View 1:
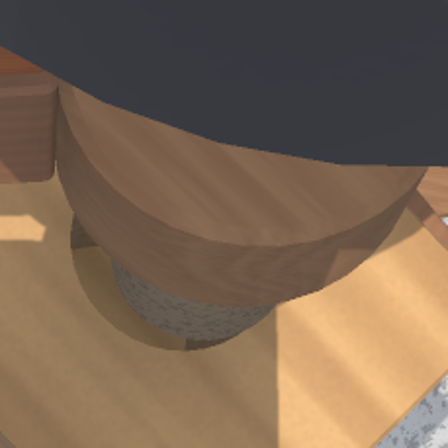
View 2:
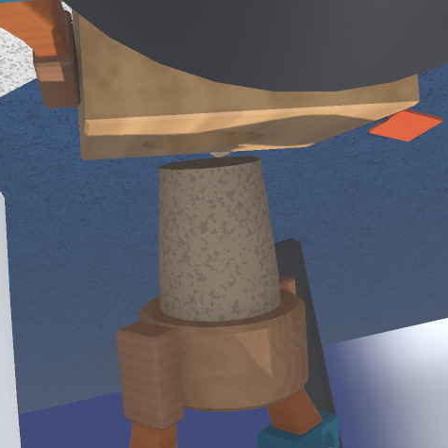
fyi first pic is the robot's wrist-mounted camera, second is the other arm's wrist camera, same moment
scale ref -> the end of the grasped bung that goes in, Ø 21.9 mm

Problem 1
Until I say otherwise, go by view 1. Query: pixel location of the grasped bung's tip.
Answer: (201, 254)
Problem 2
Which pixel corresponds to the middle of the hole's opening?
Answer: (177, 244)
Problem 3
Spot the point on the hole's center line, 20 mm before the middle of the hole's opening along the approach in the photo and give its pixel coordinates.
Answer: (232, 182)
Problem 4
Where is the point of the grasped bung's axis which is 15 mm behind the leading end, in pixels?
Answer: (218, 193)
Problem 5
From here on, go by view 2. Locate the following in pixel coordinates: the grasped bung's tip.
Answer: (209, 162)
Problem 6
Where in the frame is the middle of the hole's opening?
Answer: (202, 140)
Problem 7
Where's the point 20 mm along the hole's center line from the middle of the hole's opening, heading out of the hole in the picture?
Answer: (209, 249)
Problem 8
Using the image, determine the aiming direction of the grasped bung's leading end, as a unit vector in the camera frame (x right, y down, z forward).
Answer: [-0.10, -0.98, -0.17]
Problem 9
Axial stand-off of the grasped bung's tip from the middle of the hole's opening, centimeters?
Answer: 0.43 cm
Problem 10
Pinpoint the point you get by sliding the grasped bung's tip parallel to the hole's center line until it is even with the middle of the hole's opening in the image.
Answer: (207, 139)
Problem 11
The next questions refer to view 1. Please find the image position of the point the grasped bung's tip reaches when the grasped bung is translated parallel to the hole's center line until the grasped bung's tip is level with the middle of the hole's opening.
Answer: (190, 265)
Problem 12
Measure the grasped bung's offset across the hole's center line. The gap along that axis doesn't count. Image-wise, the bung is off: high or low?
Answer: Low
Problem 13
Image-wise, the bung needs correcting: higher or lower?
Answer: Higher
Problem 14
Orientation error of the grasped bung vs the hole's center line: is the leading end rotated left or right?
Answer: Right
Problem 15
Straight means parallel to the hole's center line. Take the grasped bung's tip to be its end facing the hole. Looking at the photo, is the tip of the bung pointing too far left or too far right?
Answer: It's pointing too far right.
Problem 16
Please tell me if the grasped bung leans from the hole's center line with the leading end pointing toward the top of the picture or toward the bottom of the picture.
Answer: Down
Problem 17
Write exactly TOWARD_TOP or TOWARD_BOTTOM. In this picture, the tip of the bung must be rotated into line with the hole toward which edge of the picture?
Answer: TOWARD_TOP
